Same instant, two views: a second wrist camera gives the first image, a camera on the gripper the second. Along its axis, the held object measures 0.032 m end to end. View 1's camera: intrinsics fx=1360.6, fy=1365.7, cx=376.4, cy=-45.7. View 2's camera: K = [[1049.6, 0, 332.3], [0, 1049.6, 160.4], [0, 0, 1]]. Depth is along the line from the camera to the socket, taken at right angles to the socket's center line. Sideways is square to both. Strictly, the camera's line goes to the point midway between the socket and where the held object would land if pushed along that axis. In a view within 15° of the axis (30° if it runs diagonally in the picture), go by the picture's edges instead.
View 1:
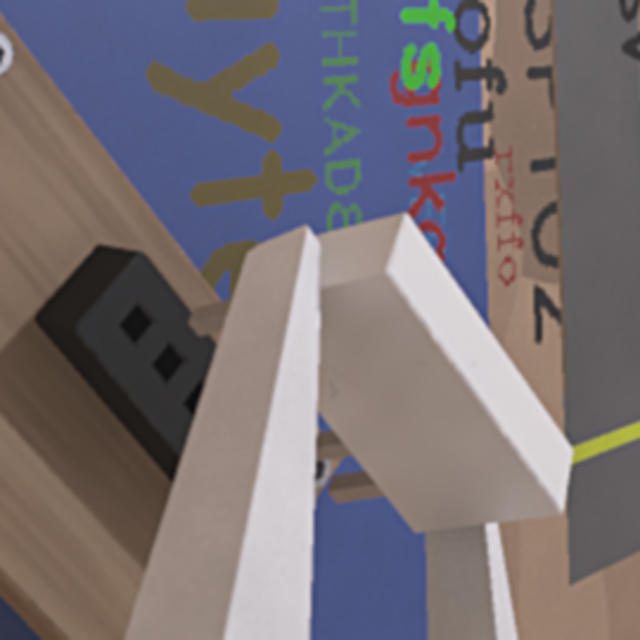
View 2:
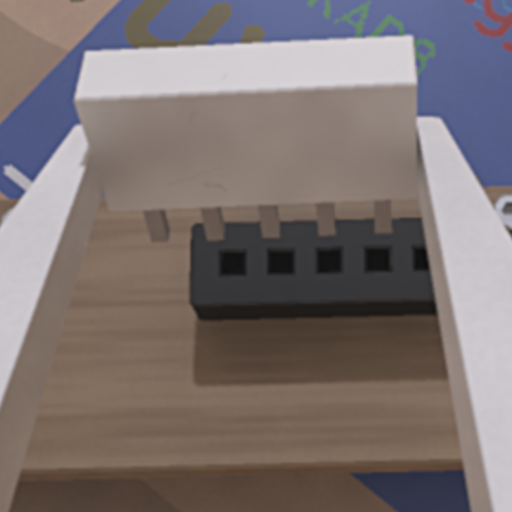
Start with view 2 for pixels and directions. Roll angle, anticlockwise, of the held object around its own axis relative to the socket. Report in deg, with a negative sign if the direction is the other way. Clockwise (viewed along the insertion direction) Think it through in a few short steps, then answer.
Across its leading end, its midline runs from (152, 236) to (391, 226)
Matched to the socket, that would run from (152, 236) to (391, 226)
So it's rolled about 0°
Final answer: 0

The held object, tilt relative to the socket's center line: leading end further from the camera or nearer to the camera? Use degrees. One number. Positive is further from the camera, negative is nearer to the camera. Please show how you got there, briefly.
If it were straight, the held object would be seen about 18° from end-on
It's seen about 40° from end-on
Its rear end leans 40 - 18 = 22° further from the camera, so its leading end points nearer to the camera
Final answer: -22

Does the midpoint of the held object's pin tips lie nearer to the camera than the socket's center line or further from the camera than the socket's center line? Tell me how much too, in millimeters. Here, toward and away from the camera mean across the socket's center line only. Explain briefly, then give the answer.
View 2: leading end at (271, 231), socket at (329, 260)
View 1: leading end at (268, 408), socket at (201, 401)
Let g be the gap along the axis, d the offset away from view 2's camera, and s the offset to the right in view 2
s ≈ -8.2 mm
In view 2 it looks 4.6 mm out along the axis: 0.28 g + 0.96 d + 0.08 s = 4.6
In view 1 it looks 8.3 mm out along the axis: 0.63 g + 0.26 d + 0.74 s = 8.3
Solving: g = 23.4 mm, d = -1.3 mm
Final answer: Nearer, 1.3 mm

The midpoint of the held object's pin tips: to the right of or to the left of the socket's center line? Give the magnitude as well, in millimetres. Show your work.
Leading end at (271, 231), socket at (329, 260)
Gap along the axis ≈ 23.4 mm
Pushed straight in, it lands at (281, 274)
Its miss has a component of 49.8 px to the left
Scale that way ≈ 6.08 px/mm
Offset = 49.8 / 6.08 = 8.2 mm
Final answer: Left, 8.2 mm

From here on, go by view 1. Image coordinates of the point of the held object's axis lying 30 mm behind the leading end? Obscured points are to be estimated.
(475, 369)

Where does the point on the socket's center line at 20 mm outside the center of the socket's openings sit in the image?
(293, 429)

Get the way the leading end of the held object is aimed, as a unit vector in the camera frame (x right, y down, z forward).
[-0.83, 0.31, 0.47]

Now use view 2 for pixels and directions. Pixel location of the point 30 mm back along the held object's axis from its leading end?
(247, 76)

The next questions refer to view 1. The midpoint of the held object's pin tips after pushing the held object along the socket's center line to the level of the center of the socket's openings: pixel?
(160, 376)

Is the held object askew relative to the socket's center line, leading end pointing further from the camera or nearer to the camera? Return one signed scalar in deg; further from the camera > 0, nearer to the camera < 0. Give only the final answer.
-8
